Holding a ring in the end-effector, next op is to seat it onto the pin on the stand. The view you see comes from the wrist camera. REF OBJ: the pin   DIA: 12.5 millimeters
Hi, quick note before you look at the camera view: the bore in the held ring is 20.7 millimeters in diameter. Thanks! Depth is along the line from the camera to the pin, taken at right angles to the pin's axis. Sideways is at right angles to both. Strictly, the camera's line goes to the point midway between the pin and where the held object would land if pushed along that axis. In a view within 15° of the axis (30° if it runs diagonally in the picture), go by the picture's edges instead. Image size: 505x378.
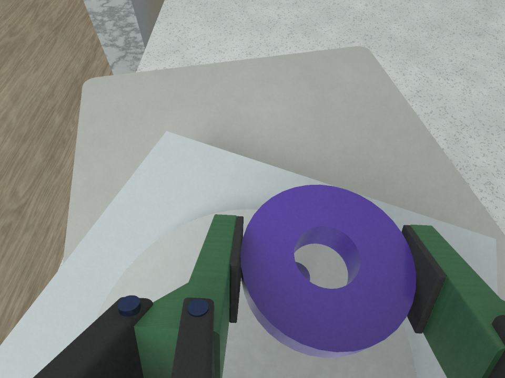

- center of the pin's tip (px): (294, 276)
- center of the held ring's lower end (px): (318, 270)
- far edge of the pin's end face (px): (300, 263)
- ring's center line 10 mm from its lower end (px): (324, 260)
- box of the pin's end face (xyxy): [278, 261, 310, 292]
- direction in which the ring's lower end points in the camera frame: [-0.02, 0.56, 0.83]
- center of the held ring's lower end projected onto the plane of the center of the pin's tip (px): (311, 283)
